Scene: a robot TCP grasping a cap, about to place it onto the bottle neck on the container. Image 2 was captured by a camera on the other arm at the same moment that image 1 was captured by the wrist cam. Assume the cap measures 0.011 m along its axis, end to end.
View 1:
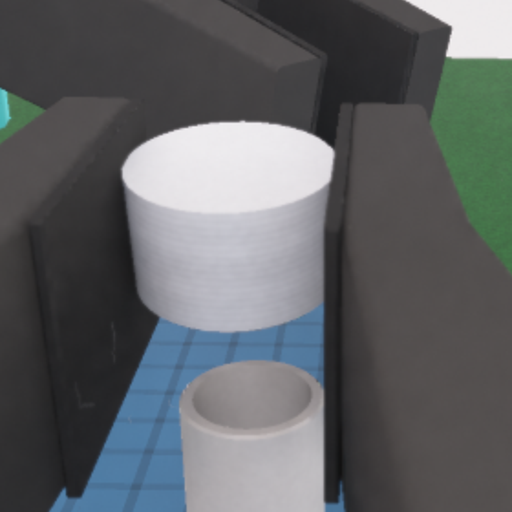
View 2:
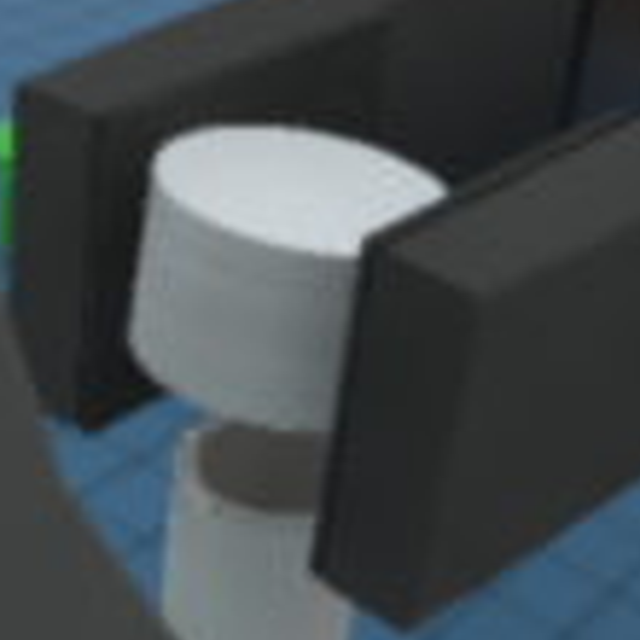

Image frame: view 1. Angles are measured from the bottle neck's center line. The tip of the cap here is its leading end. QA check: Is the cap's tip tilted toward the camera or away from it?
The tip is tilted 7° away from the camera.
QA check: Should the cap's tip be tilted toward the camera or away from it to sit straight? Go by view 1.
The tip should be tilted 7° toward the camera.
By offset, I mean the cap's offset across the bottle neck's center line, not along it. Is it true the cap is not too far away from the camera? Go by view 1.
No
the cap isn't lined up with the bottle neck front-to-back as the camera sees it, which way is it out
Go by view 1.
back, away from the camera
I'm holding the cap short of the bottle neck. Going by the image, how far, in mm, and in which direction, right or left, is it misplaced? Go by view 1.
0.8 mm, left
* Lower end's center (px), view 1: [238, 276]
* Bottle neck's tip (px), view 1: [252, 395]
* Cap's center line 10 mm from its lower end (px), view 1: [232, 174]
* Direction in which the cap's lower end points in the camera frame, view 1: [-0.02, 0.87, 0.50]
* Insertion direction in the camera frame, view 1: [-0.02, 0.92, 0.39]
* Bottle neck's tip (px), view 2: [275, 463]
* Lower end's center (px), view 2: [276, 357]
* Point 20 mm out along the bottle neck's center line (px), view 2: [307, 187]
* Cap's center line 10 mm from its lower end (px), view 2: [305, 203]
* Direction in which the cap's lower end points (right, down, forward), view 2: [-0.08, 0.82, 0.57]
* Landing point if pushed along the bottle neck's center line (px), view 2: [260, 493]
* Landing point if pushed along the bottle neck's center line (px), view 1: [242, 376]
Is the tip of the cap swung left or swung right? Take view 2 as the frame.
It's swung left.
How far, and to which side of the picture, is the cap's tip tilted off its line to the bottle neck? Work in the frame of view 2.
4° to the left
